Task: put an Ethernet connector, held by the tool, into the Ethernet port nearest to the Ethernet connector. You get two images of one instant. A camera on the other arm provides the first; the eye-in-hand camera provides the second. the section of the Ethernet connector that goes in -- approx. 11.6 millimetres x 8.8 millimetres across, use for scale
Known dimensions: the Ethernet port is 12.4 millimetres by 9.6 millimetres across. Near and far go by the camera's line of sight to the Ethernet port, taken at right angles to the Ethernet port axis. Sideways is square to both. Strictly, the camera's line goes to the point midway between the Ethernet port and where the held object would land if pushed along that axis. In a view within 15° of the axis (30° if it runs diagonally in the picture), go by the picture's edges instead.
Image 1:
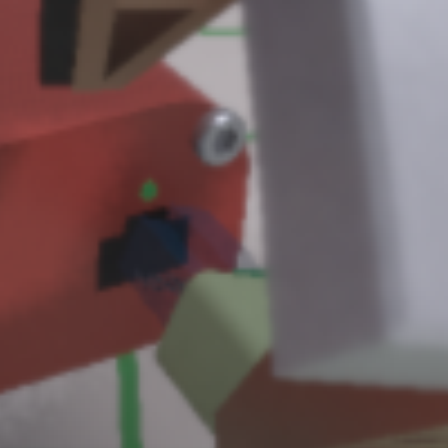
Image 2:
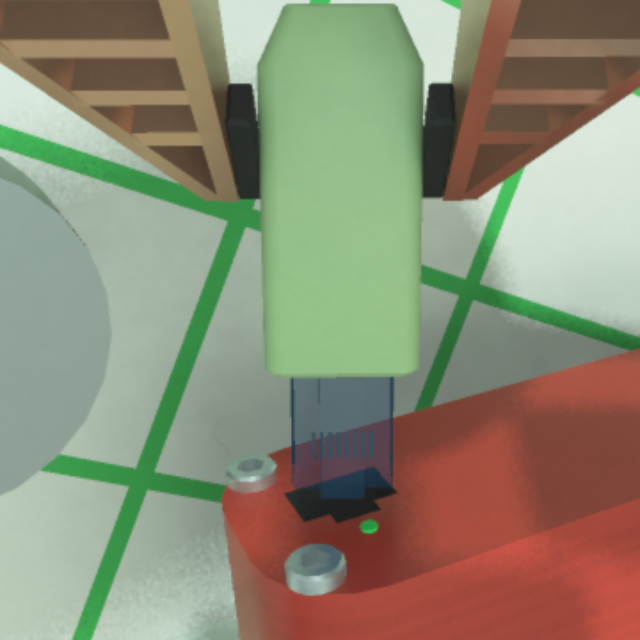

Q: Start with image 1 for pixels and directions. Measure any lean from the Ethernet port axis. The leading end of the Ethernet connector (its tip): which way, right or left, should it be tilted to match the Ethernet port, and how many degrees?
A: Left, 3°
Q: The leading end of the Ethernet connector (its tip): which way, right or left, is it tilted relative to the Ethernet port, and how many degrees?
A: Right, 3°
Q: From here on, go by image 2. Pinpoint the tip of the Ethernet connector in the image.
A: [342, 475]
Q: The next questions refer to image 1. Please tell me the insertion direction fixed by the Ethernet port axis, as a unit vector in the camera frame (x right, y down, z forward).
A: [-0.44, -0.44, 0.78]
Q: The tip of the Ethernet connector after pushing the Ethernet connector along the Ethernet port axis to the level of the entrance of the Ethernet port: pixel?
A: [150, 228]
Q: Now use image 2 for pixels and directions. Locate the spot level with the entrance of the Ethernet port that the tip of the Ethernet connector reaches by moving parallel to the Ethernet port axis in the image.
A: [345, 507]
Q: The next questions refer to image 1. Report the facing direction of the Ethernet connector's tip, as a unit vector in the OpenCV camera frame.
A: [-0.36, -0.44, 0.82]
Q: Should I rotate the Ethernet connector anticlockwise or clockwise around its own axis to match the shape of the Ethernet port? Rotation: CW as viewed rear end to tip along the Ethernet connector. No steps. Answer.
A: Anticlockwise
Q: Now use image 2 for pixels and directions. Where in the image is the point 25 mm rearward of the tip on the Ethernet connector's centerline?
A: [341, 275]
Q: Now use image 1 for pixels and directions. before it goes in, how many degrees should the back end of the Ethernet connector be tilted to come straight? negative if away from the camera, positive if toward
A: -4°
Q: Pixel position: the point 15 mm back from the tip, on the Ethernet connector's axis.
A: [234, 322]
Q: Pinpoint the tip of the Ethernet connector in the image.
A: [170, 248]
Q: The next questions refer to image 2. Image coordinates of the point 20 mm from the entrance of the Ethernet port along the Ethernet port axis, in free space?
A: [325, 343]
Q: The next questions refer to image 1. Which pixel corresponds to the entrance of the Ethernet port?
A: [143, 253]
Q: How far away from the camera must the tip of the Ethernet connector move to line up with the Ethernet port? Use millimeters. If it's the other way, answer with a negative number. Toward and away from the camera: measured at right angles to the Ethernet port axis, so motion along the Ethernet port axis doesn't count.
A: 2.1
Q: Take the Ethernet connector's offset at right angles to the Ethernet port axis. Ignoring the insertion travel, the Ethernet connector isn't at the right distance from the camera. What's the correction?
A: Move it farther from the camera.
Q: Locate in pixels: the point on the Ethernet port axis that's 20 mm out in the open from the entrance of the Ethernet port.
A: [239, 350]
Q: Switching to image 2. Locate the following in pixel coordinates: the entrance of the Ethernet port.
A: [340, 493]
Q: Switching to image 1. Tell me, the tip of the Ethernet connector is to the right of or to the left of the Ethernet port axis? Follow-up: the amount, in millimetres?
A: Right, 2.5 mm
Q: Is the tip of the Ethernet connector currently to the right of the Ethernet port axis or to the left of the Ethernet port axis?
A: Right
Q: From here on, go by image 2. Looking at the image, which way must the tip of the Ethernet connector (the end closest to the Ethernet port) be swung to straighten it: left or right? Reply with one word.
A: right
